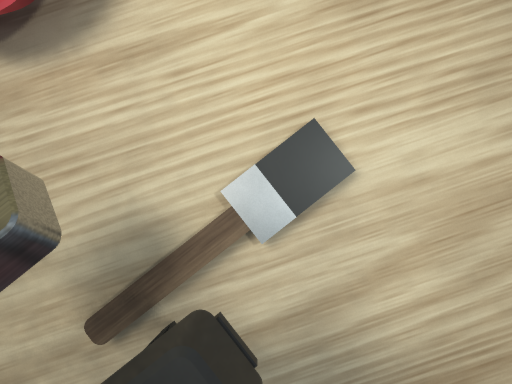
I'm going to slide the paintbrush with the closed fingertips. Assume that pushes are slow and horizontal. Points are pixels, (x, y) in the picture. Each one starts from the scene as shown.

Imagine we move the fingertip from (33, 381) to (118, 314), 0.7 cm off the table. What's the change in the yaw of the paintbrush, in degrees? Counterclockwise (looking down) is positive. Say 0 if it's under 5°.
0

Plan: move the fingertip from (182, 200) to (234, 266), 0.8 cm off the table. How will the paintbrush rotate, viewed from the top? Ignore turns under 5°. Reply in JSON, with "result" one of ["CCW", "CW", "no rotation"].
{"result": "CCW"}

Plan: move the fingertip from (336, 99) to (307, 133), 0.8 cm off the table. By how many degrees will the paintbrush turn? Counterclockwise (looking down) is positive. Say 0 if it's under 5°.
0

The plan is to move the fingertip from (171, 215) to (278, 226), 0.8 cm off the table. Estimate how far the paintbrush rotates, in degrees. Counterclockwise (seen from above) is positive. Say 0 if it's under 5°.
0

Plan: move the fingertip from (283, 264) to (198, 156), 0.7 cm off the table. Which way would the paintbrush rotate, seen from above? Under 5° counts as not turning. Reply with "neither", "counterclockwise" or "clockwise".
counterclockwise
